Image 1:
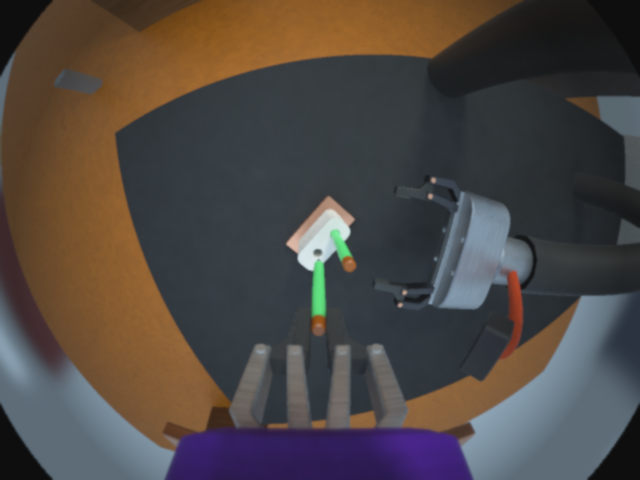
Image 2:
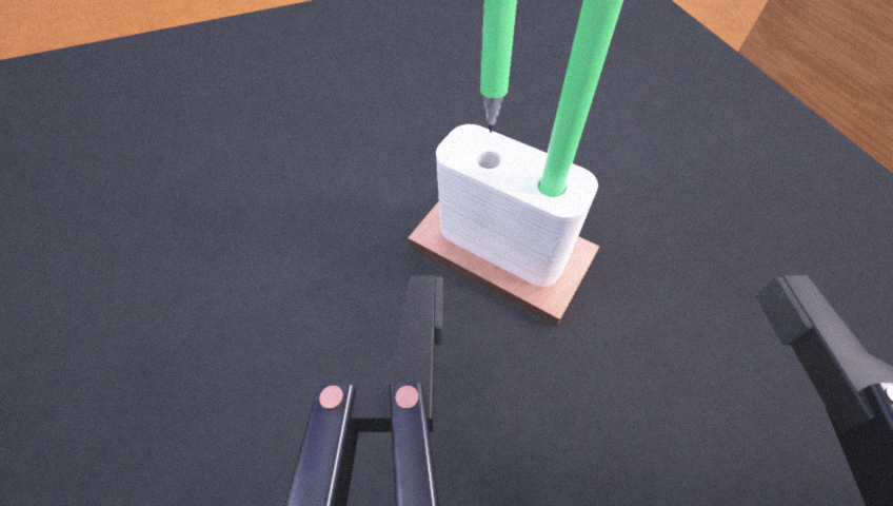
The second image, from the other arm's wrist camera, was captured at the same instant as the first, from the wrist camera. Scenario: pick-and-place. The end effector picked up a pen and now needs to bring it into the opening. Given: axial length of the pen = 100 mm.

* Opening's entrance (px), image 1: [317, 253]
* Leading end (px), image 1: [318, 258]
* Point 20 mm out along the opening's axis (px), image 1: [319, 261]
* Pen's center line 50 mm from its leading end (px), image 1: [318, 284]
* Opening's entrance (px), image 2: [488, 158]
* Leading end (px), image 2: [490, 132]
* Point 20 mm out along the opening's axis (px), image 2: [492, 113]
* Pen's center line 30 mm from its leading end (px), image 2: [497, 44]
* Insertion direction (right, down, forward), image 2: [0.02, 0.55, 0.84]
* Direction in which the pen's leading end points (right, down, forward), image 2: [0.02, 0.60, 0.80]
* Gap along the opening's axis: 12 mm
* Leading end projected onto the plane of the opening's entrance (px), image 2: [488, 158]
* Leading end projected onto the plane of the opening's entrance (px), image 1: [317, 253]
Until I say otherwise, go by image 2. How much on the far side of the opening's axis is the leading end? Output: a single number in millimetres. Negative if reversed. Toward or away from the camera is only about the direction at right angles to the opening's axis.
0
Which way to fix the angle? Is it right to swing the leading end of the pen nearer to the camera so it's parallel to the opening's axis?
No
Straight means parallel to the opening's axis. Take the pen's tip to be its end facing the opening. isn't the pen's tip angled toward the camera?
yes
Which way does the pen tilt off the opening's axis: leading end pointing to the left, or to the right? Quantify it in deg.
0°
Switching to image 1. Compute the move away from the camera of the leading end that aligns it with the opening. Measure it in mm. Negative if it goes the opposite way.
0
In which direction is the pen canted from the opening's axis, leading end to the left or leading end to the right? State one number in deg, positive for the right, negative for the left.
3
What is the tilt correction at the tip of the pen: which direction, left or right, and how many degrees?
Left, 3°
